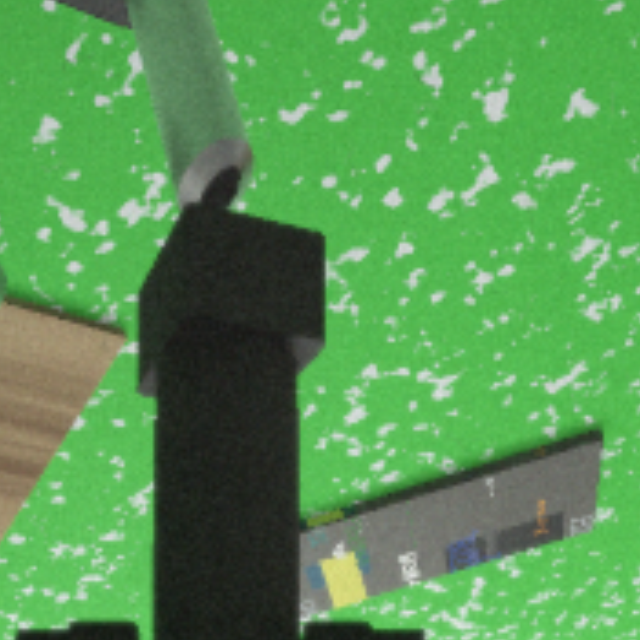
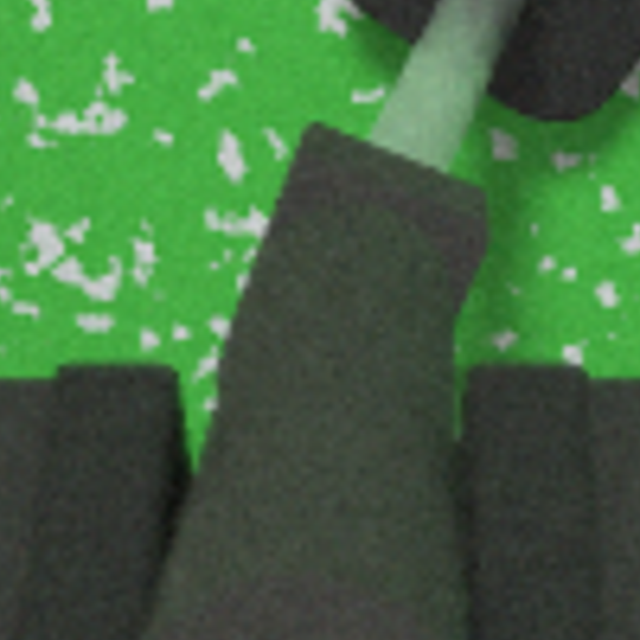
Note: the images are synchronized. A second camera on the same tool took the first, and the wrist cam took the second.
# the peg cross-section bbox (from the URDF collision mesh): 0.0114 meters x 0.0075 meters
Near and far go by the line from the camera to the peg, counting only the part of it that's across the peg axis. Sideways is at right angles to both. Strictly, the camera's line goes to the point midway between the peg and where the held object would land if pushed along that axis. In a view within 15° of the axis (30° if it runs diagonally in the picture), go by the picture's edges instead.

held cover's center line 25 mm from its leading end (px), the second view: [343, 365]
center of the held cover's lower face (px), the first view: [227, 264]
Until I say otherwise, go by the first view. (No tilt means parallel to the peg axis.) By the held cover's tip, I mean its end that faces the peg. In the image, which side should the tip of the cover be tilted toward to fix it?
Left
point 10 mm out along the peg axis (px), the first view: [237, 264]
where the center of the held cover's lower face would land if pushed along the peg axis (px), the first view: [212, 207]
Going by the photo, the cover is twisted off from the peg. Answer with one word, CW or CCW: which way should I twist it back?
CW
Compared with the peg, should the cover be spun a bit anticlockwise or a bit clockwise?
clockwise
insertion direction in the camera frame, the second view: [0.22, -0.63, 0.75]
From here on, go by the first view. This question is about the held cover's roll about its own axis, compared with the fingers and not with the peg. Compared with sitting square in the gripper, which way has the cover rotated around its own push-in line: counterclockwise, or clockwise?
It has rotated clockwise, by 22.0 degrees.
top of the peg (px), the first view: [218, 195]
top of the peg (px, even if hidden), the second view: [371, 229]
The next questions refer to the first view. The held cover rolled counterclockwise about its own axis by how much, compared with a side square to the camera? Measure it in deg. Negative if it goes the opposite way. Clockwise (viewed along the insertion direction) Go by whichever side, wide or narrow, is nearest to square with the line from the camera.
-19.2
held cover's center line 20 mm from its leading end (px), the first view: [226, 446]
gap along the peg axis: 8 mm
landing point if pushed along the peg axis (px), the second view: [380, 214]
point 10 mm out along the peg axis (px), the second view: [340, 291]
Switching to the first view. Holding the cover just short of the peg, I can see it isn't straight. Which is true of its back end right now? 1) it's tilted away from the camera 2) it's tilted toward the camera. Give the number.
1
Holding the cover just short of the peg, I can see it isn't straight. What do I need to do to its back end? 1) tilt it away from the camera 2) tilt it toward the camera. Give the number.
2
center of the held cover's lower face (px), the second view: [355, 266]
